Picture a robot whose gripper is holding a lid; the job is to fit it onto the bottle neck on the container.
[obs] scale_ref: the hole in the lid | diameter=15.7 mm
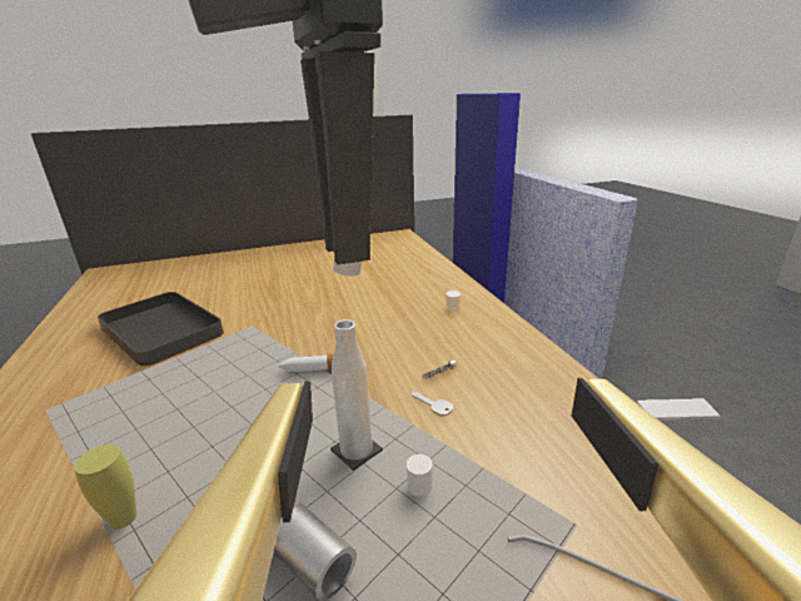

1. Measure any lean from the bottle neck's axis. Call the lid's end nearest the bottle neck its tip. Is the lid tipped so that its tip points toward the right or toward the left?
Its tip points toward the left.

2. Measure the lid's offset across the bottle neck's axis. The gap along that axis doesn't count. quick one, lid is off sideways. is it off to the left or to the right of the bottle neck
to the right
